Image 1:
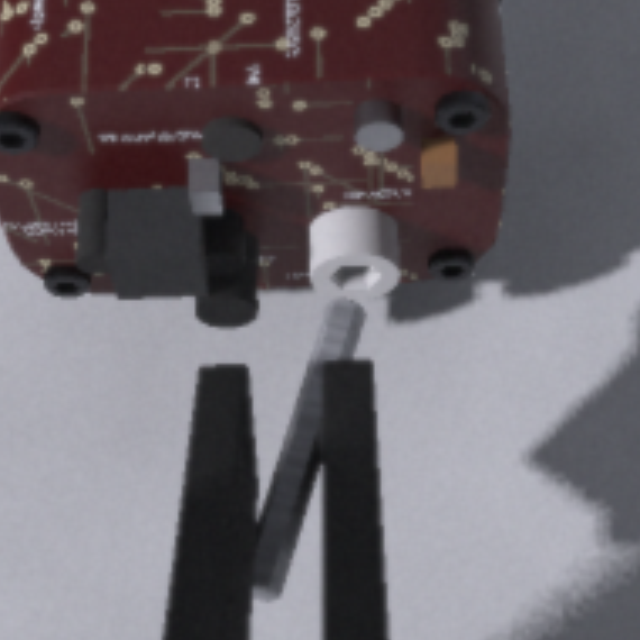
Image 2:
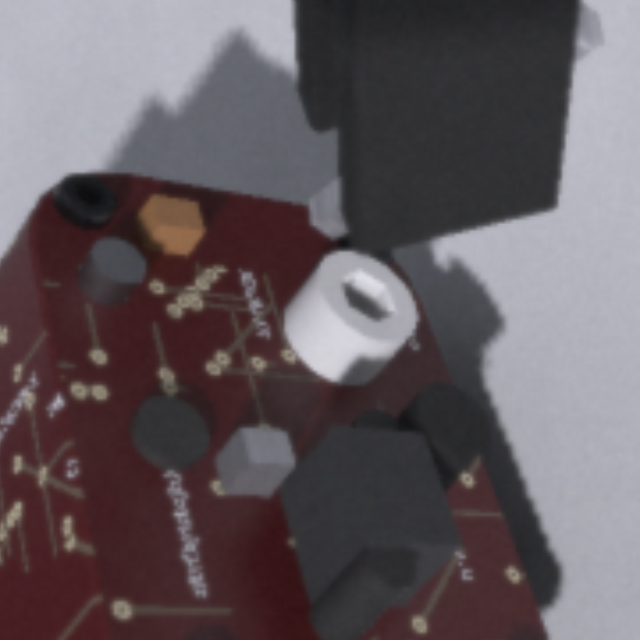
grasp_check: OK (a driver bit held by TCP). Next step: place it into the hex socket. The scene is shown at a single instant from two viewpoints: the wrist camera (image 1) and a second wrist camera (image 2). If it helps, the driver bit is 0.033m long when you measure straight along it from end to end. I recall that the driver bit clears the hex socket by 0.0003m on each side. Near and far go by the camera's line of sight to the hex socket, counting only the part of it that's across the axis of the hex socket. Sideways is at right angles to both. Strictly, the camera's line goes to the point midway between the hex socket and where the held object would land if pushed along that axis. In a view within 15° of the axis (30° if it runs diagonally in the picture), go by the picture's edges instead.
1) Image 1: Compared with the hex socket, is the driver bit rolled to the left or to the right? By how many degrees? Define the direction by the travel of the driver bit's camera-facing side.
0 deg

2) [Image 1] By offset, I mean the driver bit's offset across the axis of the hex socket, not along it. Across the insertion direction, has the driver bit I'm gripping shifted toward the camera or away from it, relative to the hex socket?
It has shifted toward the camera.

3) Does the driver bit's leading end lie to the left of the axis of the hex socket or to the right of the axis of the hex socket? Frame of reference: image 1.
left

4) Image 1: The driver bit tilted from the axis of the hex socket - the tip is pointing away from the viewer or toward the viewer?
away

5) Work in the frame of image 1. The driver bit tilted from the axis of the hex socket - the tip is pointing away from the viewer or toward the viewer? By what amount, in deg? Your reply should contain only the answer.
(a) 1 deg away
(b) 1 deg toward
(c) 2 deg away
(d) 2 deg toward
c

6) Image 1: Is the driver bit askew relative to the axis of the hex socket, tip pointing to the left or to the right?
right
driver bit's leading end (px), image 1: (347, 307)
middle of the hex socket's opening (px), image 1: (355, 277)
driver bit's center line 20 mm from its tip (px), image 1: (294, 477)
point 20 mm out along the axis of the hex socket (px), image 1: (361, 440)
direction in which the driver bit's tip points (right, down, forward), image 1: [0.26, -0.86, 0.44]
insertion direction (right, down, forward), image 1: [-0.03, -0.90, 0.44]
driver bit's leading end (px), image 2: (328, 216)
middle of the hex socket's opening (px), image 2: (368, 295)
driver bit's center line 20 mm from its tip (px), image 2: (473, 104)
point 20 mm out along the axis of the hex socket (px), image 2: (493, 143)
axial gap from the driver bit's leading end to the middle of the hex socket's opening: 9.5 mm
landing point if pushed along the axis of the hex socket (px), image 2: (271, 290)
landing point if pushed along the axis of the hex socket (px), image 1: (344, 229)

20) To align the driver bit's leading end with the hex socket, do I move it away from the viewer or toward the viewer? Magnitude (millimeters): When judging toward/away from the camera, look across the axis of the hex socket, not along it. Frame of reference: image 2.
7.7 mm away
